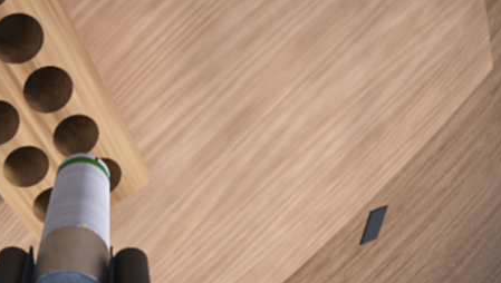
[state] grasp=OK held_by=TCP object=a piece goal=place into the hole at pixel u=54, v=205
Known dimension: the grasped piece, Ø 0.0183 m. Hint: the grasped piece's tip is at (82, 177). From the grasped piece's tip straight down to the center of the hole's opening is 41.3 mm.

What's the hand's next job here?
Tilt the piece's rear end 16 deg right and 11 deg to the far side, pivoting on its tip. Move the piece 15 mm left and 34 mm to the far side. Then push it straight in.
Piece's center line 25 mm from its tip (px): (78, 213)
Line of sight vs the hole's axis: 35 deg
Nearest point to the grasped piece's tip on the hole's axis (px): (77, 261)
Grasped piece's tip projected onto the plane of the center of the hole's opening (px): (56, 131)
